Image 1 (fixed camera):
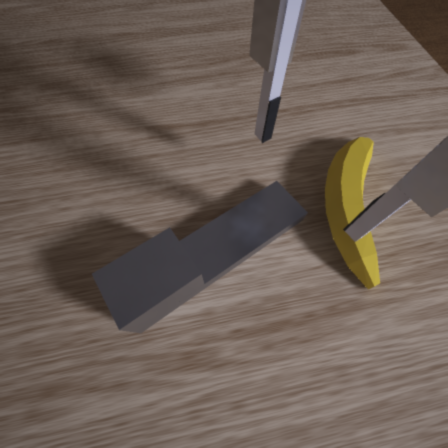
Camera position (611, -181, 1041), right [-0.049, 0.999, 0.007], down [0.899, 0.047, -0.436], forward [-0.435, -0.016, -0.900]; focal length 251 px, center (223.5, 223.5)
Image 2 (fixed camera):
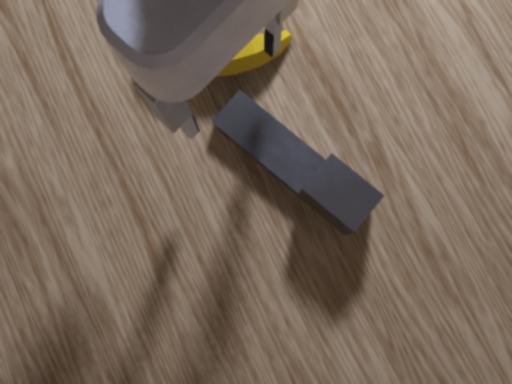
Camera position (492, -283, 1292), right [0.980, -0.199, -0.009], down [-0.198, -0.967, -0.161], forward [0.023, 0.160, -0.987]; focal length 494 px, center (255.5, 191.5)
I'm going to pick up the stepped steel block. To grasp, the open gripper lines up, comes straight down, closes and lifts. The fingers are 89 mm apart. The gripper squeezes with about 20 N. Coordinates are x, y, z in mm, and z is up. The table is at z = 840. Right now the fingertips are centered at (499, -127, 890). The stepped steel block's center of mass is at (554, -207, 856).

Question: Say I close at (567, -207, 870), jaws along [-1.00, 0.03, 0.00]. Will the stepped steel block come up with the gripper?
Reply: No
